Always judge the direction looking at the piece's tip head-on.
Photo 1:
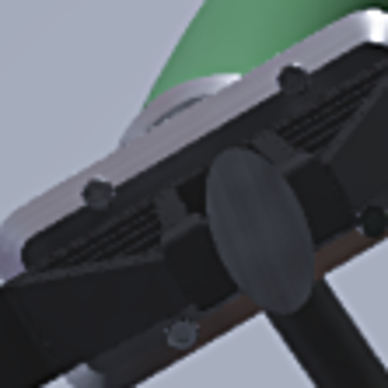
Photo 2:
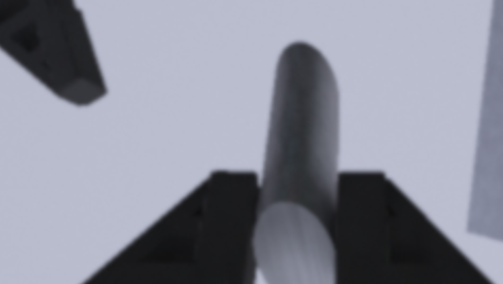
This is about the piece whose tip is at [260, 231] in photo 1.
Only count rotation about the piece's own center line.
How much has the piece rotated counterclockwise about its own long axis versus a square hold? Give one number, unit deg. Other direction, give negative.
-8
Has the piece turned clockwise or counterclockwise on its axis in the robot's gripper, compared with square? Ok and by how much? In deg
clockwise, 8 degrees
